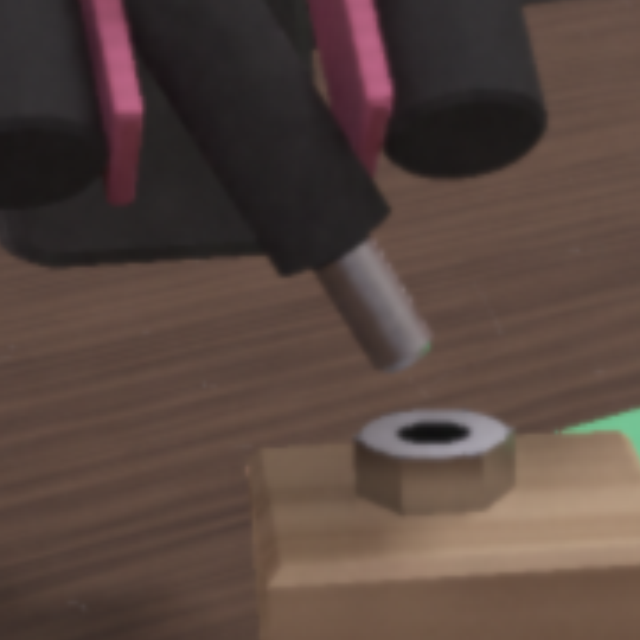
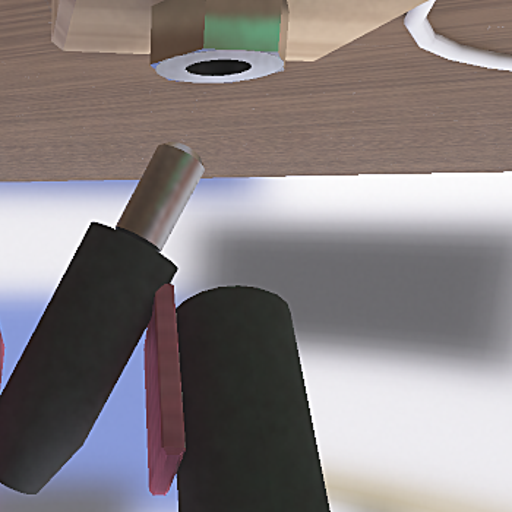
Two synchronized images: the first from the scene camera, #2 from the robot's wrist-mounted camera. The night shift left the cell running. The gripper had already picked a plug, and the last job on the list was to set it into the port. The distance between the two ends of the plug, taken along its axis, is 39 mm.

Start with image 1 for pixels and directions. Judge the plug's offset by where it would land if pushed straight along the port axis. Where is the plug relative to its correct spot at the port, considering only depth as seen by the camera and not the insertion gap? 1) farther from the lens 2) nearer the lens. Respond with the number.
2

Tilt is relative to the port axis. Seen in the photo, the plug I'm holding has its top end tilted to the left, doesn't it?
Yes

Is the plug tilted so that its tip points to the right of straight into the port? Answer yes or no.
yes
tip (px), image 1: (408, 360)
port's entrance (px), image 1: (433, 433)
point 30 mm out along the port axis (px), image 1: (417, 68)
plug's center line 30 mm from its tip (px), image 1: (201, 28)
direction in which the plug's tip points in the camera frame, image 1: [0.46, 0.78, 0.43]
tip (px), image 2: (184, 152)
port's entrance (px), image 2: (218, 67)
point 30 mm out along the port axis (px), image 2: (200, 369)
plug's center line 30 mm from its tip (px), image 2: (50, 404)
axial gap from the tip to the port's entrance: 7.4 mm
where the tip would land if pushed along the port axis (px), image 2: (188, 74)
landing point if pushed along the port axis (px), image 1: (413, 446)
